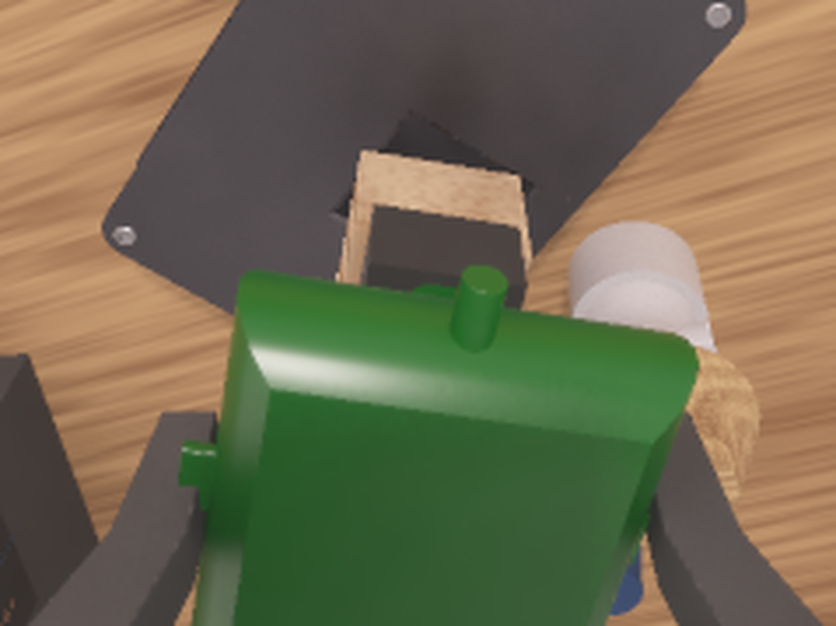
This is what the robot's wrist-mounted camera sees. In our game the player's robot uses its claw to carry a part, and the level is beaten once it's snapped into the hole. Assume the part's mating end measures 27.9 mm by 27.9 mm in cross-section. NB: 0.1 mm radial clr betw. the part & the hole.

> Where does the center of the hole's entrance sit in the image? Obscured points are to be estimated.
(432, 202)
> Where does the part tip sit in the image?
(426, 225)
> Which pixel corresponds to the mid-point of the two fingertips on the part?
(425, 437)
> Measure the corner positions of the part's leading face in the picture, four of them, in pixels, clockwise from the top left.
(365, 150), (514, 174), (483, 295), (342, 274)
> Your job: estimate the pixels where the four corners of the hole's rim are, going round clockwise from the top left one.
(411, 114), (534, 189), (452, 282), (334, 214)
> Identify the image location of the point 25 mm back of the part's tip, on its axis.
(426, 313)
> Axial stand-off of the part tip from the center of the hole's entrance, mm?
16.2 mm
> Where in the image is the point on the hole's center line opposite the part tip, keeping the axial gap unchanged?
(426, 252)
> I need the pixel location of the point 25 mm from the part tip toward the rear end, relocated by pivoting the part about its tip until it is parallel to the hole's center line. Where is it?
(414, 318)
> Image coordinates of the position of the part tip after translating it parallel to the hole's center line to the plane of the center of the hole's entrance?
(432, 176)
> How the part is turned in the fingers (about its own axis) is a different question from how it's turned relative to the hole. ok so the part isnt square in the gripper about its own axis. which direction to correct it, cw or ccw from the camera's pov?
ccw
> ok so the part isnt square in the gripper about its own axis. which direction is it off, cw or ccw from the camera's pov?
cw
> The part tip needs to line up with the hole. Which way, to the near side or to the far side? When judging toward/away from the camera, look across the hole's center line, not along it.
far side
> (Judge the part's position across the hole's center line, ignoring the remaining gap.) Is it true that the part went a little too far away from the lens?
No
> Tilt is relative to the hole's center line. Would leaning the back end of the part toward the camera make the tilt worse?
Yes
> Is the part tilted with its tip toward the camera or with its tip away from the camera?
It's tilted 2.6° with its tip away from the camera.
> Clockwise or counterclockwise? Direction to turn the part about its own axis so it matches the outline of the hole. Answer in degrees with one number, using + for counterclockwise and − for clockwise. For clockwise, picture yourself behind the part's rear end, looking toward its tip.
-23.0
